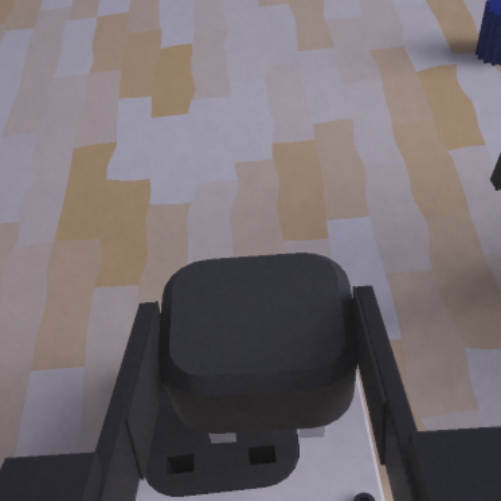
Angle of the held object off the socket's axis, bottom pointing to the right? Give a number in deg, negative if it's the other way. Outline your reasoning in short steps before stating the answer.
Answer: Bottom at x=266, y=400
30 mm back along its center line: x=258, y=335
If it were straight, that would be at x=256, y=333
The difference has a component of 1.1 px to the right
At about 4.48 px/mm, that's 1.1 / 4.48 = 0.2 mm
Its upper end leans asin(0.2 / 30) = 0° that way
Answer: 0
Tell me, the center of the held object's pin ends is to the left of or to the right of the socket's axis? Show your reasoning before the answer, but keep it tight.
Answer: Bottom at x=266, y=400, socket at x=219, y=428
Gap along the axis ≈ 12.1 mm
Pushed straight in, it lands at x=269, y=422
Its miss has a component of 50.1 px to the right
Scale that way ≈ 3.61 px/mm
Offset = 50.1 / 3.61 = 13.9 mm
Answer: right
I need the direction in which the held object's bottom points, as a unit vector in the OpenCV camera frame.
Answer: [0.07, 0.57, 0.82]
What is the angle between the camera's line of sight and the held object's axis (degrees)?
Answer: 29
